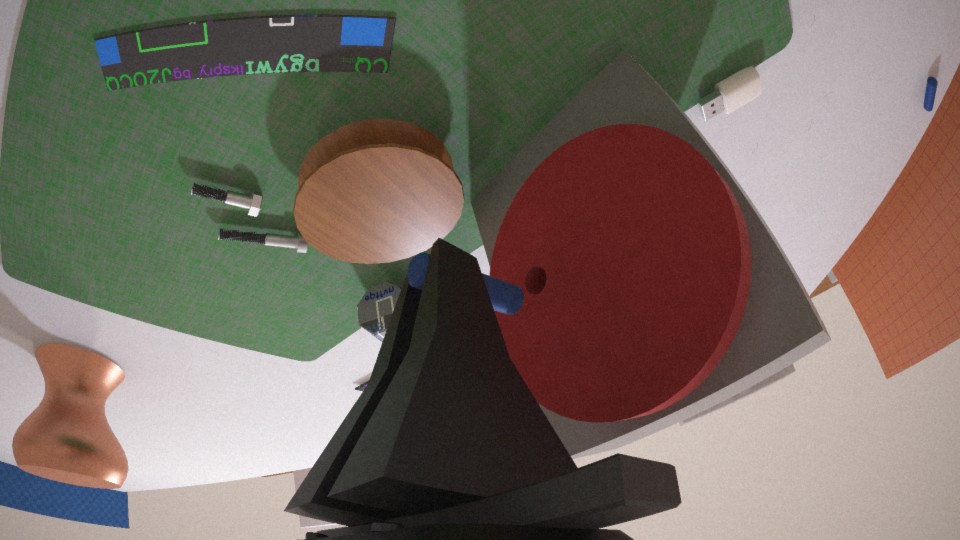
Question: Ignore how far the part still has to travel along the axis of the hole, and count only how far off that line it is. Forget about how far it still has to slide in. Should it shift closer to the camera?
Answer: No
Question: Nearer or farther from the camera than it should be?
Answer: nearer
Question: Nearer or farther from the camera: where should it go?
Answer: farther
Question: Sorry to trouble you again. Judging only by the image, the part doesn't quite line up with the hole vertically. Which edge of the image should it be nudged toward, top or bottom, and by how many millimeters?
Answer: Top, 8 mm
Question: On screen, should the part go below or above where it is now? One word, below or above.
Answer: above
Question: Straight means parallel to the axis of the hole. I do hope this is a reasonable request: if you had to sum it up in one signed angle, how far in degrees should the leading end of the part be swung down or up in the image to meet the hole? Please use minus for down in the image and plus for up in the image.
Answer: +5°
